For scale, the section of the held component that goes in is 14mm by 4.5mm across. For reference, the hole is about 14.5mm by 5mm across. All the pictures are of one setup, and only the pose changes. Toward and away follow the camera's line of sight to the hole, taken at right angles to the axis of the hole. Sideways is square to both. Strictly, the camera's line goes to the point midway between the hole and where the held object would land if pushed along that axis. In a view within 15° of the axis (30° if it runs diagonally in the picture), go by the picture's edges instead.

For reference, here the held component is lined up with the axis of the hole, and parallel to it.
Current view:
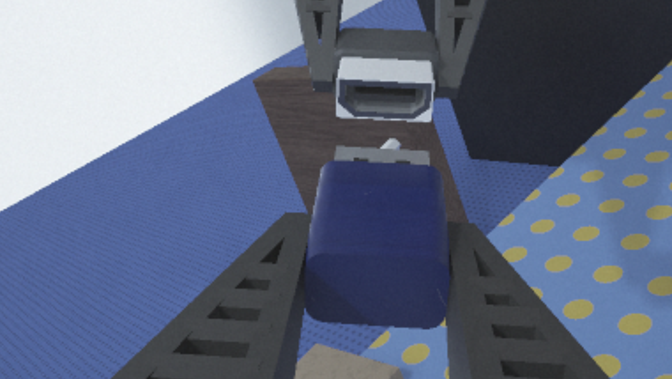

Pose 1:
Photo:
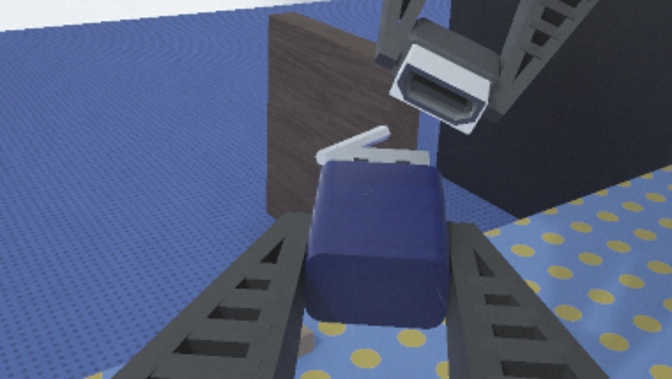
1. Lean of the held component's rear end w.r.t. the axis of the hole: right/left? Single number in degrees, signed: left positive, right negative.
-9
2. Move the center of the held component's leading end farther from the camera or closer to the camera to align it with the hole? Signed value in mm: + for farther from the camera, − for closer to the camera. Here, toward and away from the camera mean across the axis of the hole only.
1
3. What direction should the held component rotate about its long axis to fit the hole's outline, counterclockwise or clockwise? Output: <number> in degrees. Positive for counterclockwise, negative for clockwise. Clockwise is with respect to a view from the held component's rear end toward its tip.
-22
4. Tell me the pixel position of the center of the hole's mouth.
(438, 97)
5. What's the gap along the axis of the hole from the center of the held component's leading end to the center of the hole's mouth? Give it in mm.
31 mm

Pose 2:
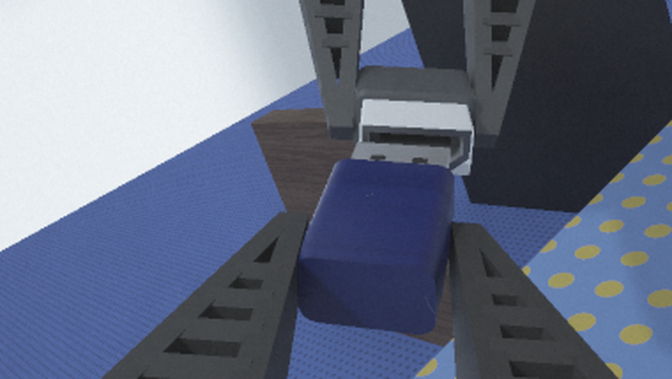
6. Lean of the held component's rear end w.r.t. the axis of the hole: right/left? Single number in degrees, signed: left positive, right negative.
9
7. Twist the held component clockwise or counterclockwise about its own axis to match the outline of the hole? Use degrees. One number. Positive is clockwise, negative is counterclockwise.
4
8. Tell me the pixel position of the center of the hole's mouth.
(415, 149)
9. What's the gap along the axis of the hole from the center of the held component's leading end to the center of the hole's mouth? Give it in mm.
3 mm

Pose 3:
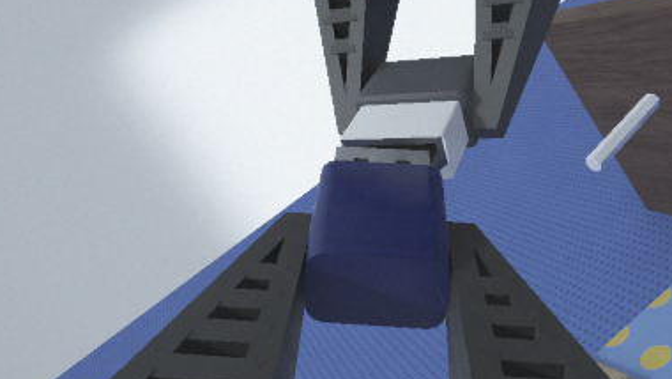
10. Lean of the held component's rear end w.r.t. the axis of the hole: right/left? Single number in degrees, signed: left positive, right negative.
-13
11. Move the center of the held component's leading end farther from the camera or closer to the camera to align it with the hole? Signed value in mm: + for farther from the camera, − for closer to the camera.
0
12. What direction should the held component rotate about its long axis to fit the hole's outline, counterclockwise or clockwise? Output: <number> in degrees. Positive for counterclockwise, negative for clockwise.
16
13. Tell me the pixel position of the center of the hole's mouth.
(395, 158)
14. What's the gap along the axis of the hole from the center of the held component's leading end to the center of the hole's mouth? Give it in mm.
2 mm
